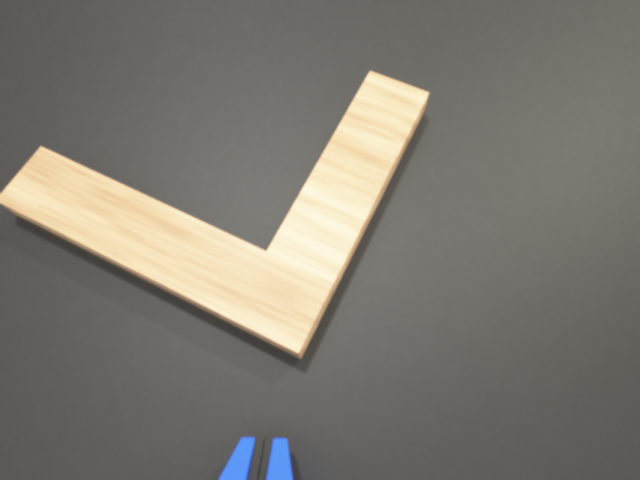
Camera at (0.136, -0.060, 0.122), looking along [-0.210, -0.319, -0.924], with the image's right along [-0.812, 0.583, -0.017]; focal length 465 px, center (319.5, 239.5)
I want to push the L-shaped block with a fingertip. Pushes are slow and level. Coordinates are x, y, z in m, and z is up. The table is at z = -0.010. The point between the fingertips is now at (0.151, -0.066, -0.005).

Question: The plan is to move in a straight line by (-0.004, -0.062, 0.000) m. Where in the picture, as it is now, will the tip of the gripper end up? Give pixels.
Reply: (162, 252)

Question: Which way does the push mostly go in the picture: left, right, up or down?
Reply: up

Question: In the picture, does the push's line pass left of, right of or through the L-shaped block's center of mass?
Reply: Left of it

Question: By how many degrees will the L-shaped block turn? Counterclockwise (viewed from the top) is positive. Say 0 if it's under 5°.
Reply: -11

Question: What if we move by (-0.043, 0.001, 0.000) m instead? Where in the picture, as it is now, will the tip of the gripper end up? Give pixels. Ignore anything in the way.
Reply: (401, 350)

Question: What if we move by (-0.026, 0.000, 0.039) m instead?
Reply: (359, 368)
